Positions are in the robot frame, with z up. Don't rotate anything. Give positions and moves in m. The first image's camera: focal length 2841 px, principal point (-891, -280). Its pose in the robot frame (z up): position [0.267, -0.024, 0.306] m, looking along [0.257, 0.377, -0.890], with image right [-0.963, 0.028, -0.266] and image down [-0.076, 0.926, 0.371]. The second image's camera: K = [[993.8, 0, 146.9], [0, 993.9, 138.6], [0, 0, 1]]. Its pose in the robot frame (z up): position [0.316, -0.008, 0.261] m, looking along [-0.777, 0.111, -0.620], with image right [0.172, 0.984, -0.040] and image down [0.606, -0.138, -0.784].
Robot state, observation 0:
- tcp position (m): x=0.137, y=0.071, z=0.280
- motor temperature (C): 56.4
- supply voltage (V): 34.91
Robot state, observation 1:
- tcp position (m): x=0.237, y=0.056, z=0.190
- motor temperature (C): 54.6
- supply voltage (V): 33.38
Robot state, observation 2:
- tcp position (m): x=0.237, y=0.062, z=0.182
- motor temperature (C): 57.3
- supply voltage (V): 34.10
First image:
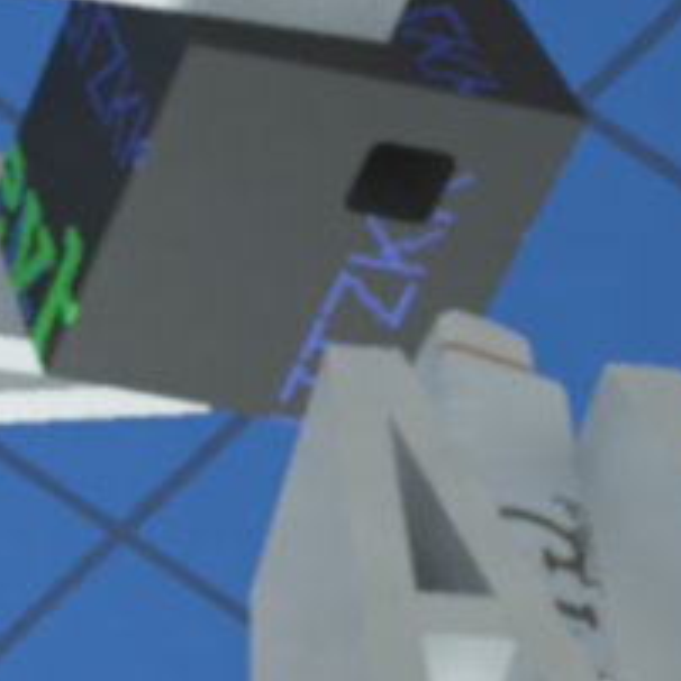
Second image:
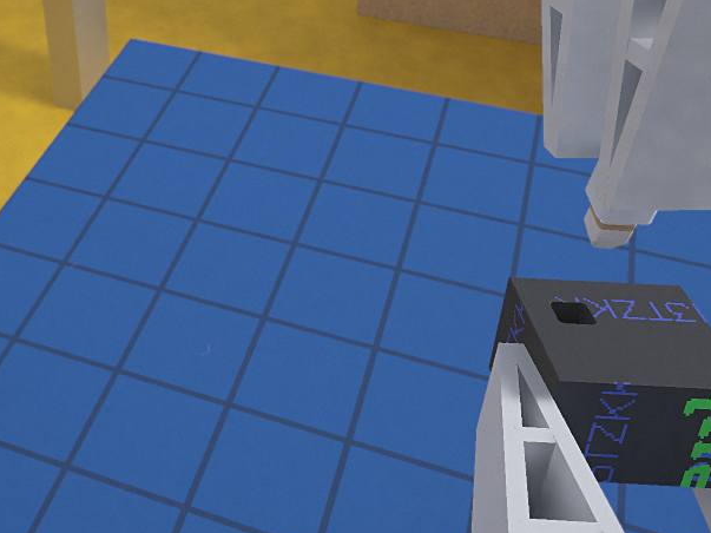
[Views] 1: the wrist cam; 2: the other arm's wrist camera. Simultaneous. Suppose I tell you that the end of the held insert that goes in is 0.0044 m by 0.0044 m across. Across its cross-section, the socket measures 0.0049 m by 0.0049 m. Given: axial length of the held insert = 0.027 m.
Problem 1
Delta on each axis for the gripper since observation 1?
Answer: x=0.000, y=0.006, z=-0.008
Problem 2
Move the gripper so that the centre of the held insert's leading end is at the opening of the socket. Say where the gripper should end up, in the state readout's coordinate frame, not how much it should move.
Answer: x=0.239, y=0.060, z=0.171
